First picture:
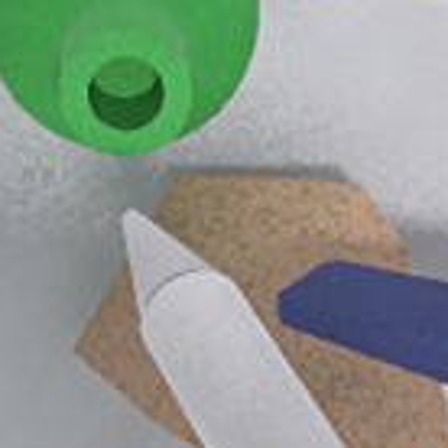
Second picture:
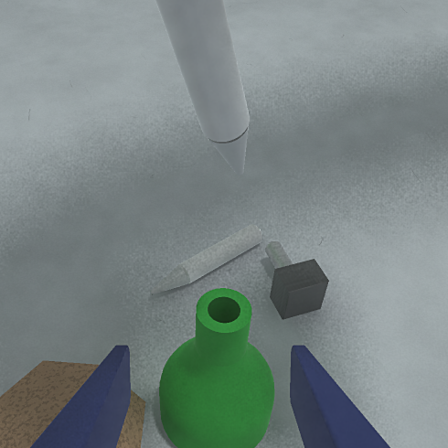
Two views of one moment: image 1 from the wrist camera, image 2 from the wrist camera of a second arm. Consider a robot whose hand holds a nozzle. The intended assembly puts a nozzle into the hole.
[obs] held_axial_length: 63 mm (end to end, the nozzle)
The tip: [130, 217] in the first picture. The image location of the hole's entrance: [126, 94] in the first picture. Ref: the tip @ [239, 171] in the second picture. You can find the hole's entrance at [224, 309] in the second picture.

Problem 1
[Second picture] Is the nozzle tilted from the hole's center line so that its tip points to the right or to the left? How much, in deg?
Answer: 12° right
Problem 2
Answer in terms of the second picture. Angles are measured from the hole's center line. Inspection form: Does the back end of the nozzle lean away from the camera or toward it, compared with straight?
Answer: The back end leans 19° toward the camera.
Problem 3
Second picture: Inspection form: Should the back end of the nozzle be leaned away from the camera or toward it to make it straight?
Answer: The back end should be leaned 19° away from the camera.
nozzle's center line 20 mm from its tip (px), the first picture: [199, 328]
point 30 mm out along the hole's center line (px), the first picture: [129, 162]
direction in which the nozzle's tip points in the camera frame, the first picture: [-0.41, -0.49, 0.76]
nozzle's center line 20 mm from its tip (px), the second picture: [223, 114]
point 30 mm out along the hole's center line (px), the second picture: [230, 238]
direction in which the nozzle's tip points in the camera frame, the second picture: [0.21, 0.42, 0.88]
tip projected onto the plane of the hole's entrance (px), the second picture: [226, 309]
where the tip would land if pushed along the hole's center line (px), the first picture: [124, 88]
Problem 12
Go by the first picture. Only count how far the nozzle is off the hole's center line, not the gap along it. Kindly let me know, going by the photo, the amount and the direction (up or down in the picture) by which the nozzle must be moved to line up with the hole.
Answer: Down, 0.8 mm
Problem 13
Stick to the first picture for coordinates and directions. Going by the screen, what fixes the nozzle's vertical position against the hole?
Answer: Bring it lower
